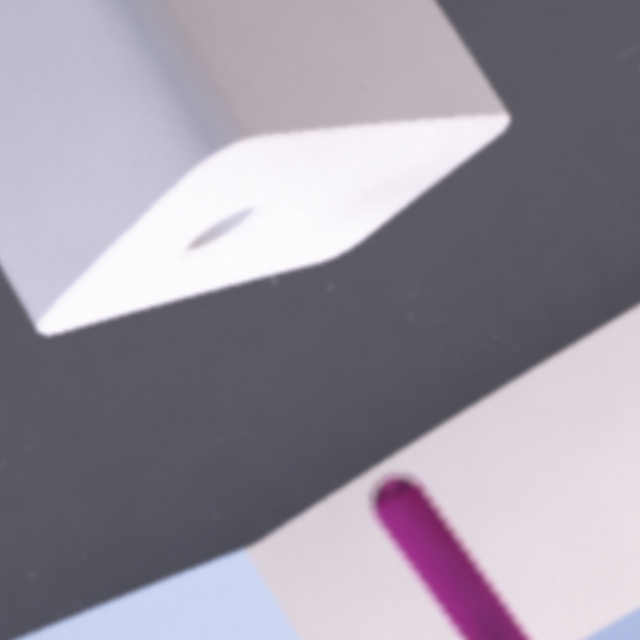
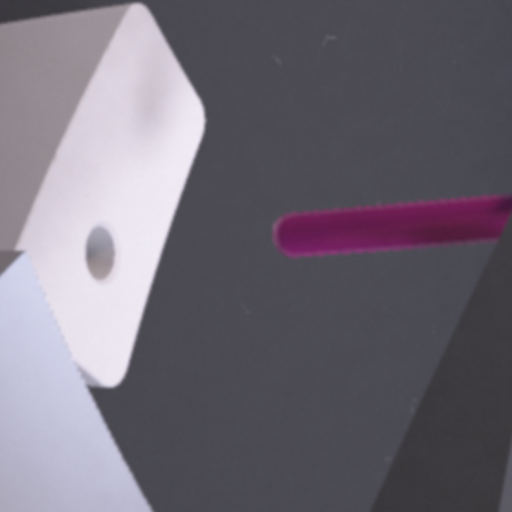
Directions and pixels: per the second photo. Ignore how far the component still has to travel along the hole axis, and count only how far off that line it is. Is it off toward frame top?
Yes

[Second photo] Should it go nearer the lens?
Yes

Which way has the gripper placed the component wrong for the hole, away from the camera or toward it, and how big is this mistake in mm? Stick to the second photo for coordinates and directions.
Away from the camera, 5.0 mm.

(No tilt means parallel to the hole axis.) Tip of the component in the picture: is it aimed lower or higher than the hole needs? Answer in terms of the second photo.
lower

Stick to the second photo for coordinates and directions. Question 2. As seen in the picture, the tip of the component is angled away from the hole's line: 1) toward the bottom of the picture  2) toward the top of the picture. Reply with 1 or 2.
1

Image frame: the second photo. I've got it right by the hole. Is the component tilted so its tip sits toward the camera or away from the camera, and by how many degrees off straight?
Tip away from the camera, 2°

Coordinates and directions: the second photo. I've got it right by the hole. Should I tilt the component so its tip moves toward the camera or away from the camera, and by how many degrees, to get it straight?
Tip toward the camera, 2°

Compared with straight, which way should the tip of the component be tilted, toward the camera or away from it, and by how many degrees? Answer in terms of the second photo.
Toward the camera, 2°
